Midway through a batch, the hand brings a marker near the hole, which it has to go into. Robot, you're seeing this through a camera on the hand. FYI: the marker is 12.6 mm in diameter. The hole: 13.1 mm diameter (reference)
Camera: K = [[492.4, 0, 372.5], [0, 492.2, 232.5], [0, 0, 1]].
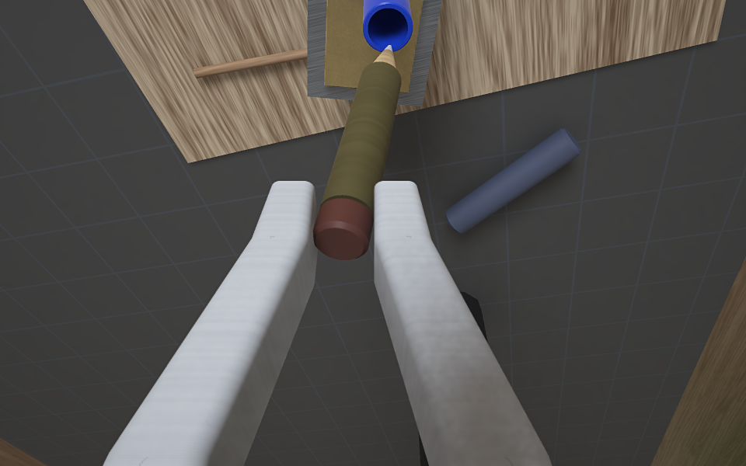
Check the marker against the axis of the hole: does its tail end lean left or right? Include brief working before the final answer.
Leading end at (389, 46)
50 mm back along its center line: (366, 137)
If it were straight, that would be at (394, 127)
The difference has a component of 28.4 px left
At about 3.8 px/mm, that's 28.4 / 3.8 = 7.5 mm
Its tail end leans asin(7.5 / 50) = 9° that way, so its leading end points right
Final answer: Left

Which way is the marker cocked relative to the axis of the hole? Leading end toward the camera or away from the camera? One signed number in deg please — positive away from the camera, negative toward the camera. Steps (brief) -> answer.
Leading end at (389, 46)
50 mm back along its center line: (366, 137)
If it were straight, that would be at (394, 127)
The difference has a component of 8.9 px away from the camera
At about 3.27 px/mm, that's 8.9 / 3.27 = 2.7 mm
Its tail end leans asin(2.7 / 50) = 3° that way, so its leading end points toward the camera
Final answer: -3

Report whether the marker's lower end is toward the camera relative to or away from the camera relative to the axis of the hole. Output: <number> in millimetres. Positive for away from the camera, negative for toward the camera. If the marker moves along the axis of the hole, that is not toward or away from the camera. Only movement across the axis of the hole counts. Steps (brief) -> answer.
Leading end at (389, 46), hole at (387, 28)
Gap along the axis ≈ 0.3 mm
Pushed straight in, it lands at (389, 46)
Its miss has a component of 17.6 px away from the camera
Scale that way ≈ 3.01 px/mm
Offset = 17.6 / 3.01 = 5.8 mm
Final answer: 5.8

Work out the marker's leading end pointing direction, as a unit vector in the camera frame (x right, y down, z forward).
[0.14, -0.73, 0.66]
